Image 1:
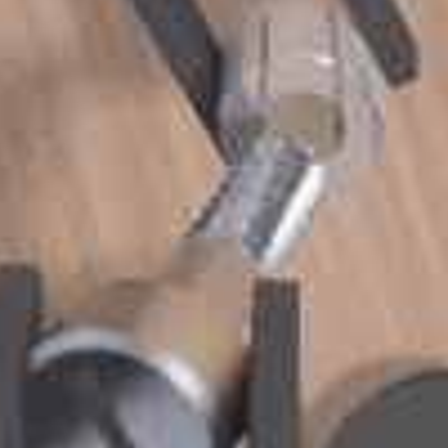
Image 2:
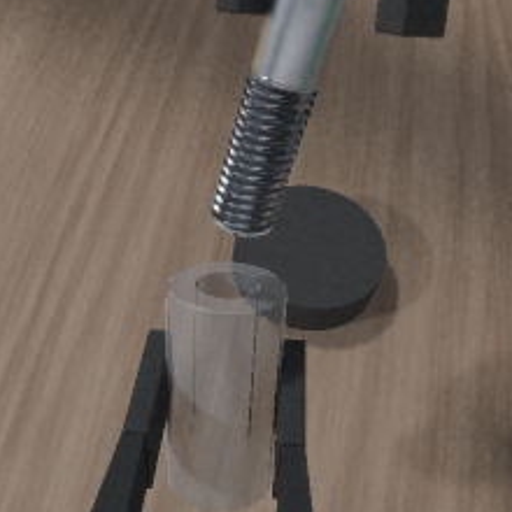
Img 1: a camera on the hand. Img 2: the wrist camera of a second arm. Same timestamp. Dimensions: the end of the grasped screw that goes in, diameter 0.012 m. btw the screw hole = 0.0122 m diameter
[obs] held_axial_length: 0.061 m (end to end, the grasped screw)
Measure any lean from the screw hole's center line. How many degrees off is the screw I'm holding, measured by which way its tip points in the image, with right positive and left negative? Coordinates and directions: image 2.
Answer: -12°
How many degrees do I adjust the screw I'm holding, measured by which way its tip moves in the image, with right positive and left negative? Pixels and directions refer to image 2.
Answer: 12°
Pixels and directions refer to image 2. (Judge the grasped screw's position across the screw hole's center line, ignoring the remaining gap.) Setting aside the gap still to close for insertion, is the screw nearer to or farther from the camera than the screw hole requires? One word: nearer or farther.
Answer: nearer
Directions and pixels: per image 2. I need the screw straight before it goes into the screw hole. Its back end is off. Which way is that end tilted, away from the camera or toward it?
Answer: Toward the camera.
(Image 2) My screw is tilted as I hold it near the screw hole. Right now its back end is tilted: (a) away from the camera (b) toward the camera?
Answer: b
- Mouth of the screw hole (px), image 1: [301, 130]
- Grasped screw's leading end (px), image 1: [283, 174]
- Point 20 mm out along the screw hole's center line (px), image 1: [303, 202]
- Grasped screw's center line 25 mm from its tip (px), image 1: [224, 264]
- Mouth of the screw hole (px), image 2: [227, 284]
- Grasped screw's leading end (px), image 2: [240, 220]
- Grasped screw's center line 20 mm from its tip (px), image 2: [270, 123]
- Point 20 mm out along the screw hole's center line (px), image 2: [232, 184]
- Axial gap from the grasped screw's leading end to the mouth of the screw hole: 14 mm
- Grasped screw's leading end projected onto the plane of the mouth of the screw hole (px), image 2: [237, 289]
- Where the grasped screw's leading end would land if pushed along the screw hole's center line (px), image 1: [282, 125]
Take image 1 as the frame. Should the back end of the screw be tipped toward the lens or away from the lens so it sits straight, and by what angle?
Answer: Away from the lens, 3°
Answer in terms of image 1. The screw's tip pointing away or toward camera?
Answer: away
